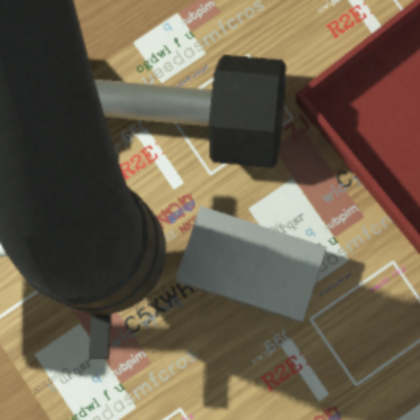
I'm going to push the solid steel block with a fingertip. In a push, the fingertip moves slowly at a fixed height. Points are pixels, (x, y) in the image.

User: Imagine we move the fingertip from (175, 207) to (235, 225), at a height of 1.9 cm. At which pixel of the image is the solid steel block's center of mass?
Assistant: (252, 265)

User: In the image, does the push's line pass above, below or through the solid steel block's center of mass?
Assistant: Above it

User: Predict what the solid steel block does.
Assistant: It slides, and turns clockwise by about 10° (seen from above).
